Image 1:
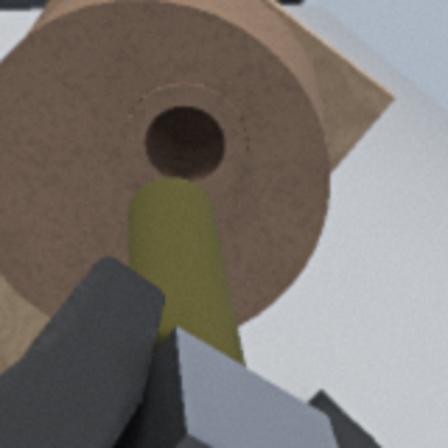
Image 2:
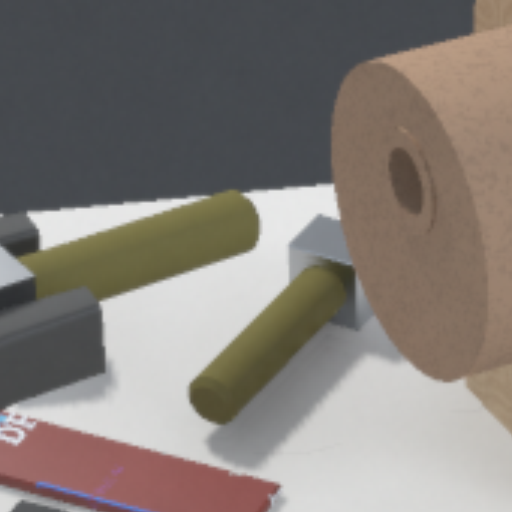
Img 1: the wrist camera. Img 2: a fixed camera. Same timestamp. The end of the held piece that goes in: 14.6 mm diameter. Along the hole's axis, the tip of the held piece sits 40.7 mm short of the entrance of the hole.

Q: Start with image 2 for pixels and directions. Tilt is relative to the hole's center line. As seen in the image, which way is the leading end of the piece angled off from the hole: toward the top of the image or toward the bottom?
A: top

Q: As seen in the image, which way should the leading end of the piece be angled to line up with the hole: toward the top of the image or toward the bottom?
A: bottom

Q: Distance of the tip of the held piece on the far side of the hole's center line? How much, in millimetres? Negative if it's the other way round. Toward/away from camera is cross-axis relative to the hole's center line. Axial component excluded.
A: -1

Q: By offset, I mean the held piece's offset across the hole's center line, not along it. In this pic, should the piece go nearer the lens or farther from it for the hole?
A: Farther

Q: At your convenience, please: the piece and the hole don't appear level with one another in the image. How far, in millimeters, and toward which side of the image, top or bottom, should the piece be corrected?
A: Toward the bottom, 2 mm

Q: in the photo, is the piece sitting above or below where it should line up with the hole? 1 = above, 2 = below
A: 1

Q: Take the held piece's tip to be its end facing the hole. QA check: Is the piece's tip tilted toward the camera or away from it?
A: The tip is tilted 9° away from the camera.

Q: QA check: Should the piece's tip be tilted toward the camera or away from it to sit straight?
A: The tip should be tilted 9° toward the camera.

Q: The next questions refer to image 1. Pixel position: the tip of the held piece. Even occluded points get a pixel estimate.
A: (170, 212)

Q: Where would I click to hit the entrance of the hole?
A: (185, 144)

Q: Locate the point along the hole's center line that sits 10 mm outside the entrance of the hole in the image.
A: (180, 160)

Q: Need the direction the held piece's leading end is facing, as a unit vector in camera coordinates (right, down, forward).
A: [-0.13, -0.37, 0.92]

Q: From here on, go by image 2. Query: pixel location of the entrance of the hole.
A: (405, 182)

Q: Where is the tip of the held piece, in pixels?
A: (247, 218)

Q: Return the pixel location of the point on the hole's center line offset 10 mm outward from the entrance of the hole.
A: (367, 192)

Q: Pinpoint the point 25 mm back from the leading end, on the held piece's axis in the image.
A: (154, 248)

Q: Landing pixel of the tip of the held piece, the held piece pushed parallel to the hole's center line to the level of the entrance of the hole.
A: (405, 175)

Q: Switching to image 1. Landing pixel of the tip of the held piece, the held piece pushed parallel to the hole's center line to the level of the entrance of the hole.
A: (190, 137)

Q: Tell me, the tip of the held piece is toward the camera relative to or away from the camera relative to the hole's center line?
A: Toward

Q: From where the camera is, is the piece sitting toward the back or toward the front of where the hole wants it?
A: front
